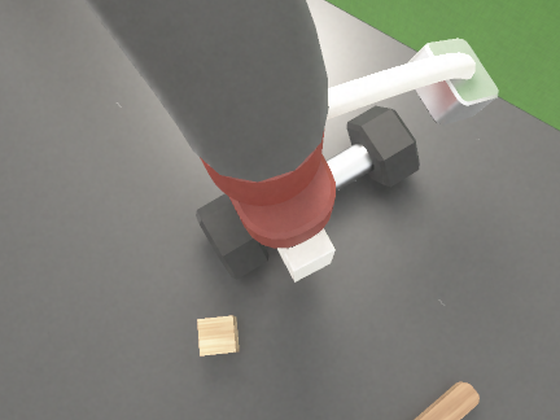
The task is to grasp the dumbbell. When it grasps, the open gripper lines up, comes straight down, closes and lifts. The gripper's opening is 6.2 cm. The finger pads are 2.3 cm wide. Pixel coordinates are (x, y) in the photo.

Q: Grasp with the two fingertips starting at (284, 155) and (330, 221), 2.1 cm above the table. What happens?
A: It's held firmly, and lifts cleanly.
